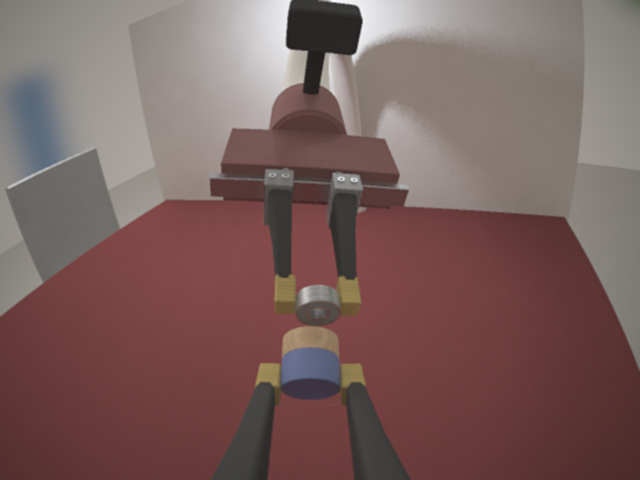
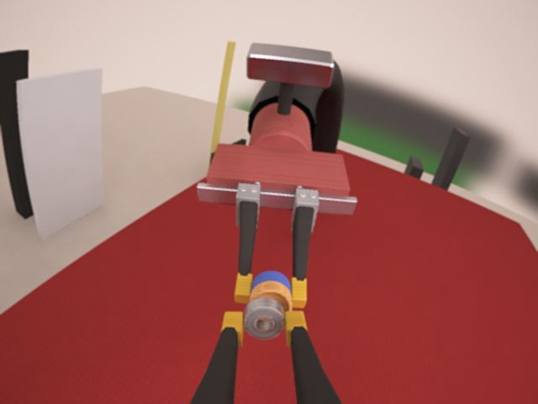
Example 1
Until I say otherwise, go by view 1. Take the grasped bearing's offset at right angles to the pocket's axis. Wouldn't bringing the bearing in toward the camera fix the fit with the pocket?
No
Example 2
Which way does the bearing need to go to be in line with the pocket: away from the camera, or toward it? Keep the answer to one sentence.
It needs to go away from the camera.
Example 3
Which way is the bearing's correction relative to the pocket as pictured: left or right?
Left
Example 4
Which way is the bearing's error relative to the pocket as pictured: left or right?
Right
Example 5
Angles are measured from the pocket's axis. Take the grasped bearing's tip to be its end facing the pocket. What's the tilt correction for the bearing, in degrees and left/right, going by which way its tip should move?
2° left
